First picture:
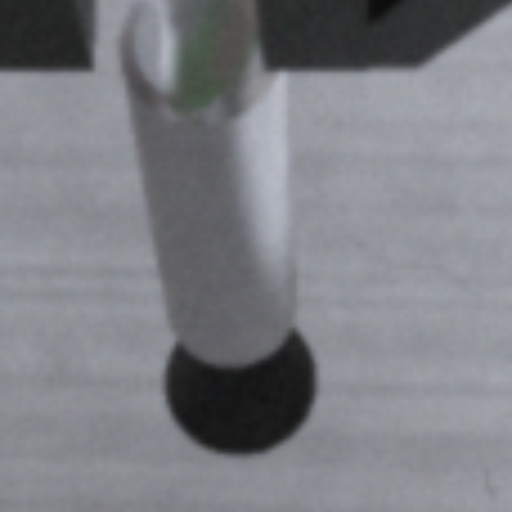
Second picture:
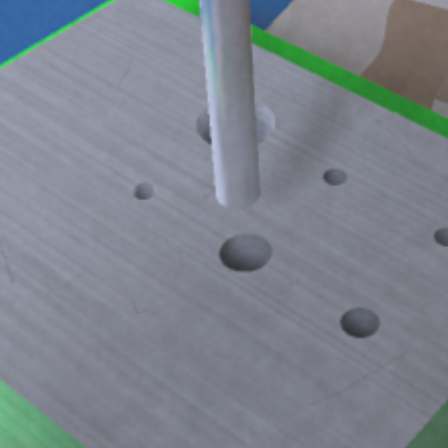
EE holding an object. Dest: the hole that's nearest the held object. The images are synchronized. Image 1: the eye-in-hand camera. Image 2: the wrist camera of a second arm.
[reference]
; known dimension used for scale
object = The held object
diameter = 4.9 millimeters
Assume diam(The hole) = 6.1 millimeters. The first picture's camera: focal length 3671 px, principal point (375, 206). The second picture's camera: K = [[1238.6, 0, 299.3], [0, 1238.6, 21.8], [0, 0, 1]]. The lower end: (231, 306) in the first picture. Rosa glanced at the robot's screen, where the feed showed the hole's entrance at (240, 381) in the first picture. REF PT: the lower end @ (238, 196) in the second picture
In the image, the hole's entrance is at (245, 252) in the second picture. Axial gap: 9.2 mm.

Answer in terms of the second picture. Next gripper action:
It's lined up and straight, so guide it straight in.
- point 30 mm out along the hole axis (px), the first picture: (207, 156)
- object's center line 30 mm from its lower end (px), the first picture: (200, 40)
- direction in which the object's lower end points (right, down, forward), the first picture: [-0.01, 0.29, 0.96]
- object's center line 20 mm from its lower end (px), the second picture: (228, 50)
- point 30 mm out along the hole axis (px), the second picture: (233, 41)
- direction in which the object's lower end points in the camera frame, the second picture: [0.02, 0.82, 0.57]
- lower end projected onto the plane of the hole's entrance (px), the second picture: (242, 255)
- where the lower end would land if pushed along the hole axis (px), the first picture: (240, 366)
